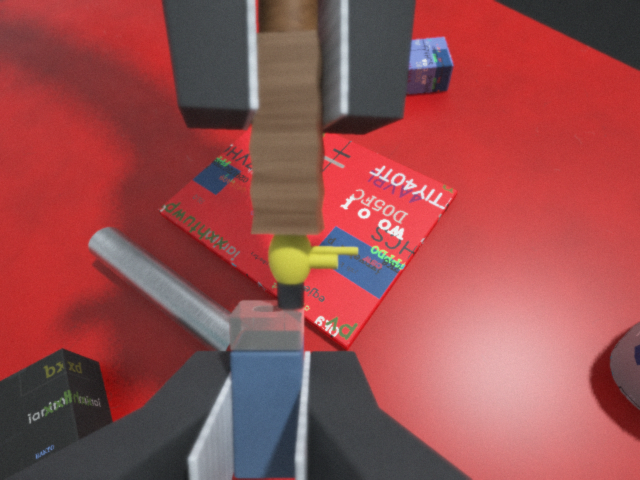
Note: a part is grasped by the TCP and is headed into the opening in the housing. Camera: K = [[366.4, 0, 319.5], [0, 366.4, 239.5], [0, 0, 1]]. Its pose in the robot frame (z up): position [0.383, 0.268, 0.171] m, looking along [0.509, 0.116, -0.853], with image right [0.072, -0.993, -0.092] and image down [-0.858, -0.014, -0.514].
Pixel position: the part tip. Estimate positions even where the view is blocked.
(290, 306)

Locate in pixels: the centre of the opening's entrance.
(269, 308)

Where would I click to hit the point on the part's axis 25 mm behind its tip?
(289, 169)

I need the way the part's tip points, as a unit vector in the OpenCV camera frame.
[0.00, 0.99, 0.14]

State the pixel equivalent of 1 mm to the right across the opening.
5.4

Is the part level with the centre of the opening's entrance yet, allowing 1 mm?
yes

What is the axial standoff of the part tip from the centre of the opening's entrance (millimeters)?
0.4

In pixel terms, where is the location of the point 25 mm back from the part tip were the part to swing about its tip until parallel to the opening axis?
(289, 170)

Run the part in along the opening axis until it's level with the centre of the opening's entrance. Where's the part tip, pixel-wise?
(291, 308)

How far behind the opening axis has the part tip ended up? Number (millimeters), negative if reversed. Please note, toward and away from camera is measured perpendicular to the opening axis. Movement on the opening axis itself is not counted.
-0.6

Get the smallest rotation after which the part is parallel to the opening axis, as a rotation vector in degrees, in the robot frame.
[0, 1, 0]

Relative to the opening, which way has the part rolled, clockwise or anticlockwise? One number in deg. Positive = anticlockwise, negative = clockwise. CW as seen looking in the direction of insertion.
-7

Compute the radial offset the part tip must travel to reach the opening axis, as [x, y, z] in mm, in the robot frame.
[-0.2, 4.1, 0.3]

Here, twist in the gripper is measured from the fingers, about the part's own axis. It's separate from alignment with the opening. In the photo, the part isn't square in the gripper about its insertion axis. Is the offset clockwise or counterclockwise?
Clockwise

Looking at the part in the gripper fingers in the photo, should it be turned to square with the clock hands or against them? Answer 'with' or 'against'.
against

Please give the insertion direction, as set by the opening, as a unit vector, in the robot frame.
[-0.79, 0.00, -0.61]

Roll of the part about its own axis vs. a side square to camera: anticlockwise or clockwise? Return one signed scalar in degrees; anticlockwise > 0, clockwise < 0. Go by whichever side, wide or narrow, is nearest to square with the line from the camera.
-12

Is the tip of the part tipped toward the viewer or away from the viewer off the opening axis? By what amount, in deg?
1° away
